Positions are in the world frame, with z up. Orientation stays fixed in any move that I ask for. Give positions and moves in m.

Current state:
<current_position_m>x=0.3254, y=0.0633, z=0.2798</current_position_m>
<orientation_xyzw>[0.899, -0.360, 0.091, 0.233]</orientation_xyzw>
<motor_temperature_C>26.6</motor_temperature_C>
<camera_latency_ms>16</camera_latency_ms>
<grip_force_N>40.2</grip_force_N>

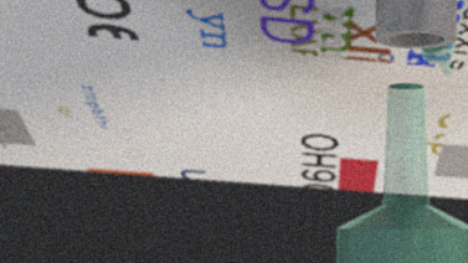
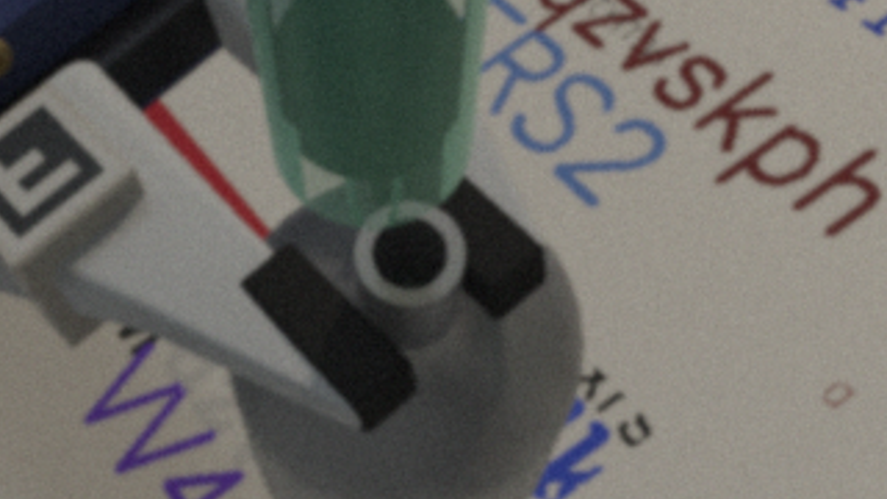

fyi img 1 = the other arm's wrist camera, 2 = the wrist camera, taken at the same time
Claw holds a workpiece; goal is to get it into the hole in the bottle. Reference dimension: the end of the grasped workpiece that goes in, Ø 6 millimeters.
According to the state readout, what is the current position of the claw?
x=0.3254, y=0.0633, z=0.2798
